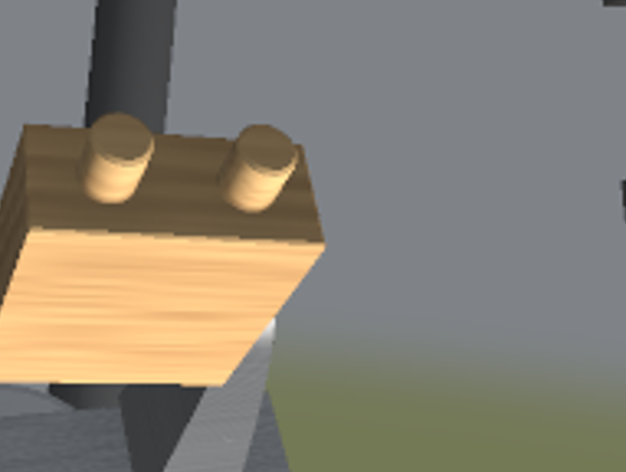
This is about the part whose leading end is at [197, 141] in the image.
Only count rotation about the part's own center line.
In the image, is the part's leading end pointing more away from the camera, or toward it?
toward
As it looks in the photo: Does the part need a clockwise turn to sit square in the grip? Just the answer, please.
no
